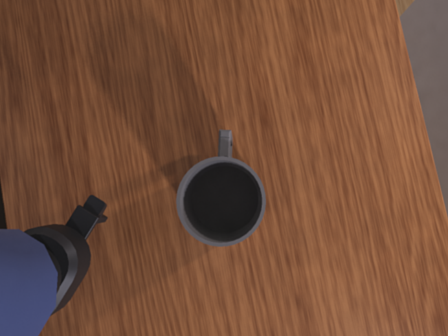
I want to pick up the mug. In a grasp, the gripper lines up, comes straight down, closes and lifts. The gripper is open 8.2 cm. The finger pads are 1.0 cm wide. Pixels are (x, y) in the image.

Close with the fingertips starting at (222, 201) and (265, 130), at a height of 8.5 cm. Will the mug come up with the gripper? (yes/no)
no
